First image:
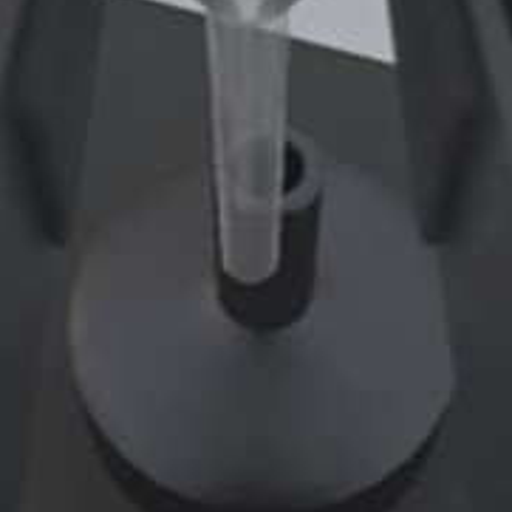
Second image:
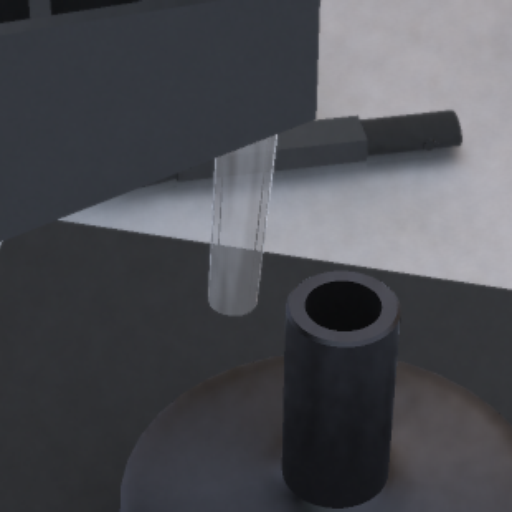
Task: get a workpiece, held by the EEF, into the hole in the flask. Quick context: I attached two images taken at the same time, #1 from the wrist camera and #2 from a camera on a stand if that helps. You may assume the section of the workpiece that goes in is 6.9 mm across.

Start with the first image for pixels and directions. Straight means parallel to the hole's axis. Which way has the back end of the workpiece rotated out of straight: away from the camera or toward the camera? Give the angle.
Away from the camera, 4°
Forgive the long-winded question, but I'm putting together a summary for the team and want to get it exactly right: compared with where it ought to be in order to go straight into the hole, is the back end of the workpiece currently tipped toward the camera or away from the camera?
Away
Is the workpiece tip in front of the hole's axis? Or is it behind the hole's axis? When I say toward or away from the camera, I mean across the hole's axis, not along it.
In front
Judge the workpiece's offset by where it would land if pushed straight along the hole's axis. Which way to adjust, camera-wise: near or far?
Far.
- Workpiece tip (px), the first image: (250, 259)
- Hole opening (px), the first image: (268, 166)
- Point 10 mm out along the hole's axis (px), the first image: (269, 109)
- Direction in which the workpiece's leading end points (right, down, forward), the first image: [0.01, 0.77, 0.64]
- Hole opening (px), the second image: (343, 305)
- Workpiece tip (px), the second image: (232, 299)
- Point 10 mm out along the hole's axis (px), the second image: (346, 235)
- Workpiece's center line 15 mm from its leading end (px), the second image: (241, 191)
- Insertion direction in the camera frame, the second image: [0.00, 0.72, 0.69]
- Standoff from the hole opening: 0.3 mm
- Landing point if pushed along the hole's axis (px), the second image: (232, 302)
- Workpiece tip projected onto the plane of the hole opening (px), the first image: (250, 261)
